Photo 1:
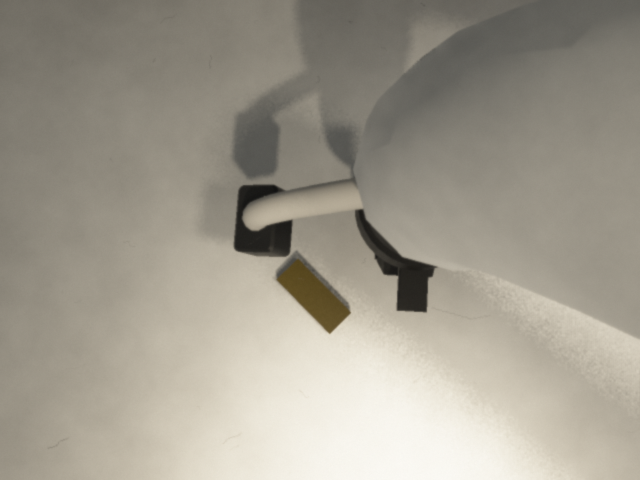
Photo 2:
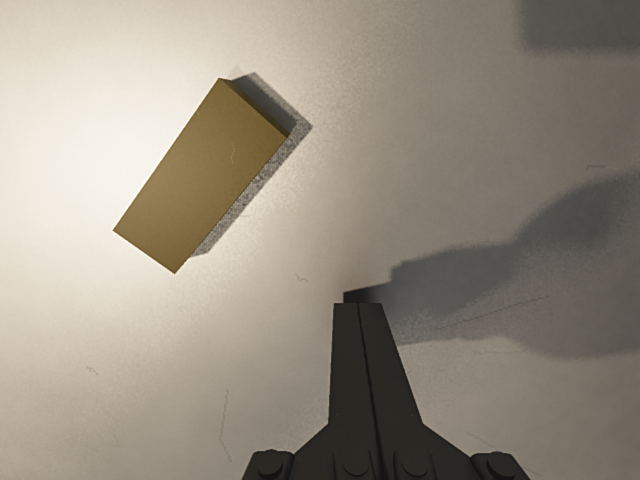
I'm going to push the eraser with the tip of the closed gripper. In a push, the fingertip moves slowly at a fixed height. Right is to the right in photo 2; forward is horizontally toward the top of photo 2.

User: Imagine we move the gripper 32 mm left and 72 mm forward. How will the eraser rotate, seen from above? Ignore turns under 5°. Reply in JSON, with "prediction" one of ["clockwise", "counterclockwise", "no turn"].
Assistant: {"prediction": "counterclockwise"}

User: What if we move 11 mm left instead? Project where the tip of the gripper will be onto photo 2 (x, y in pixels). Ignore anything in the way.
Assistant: (325, 332)
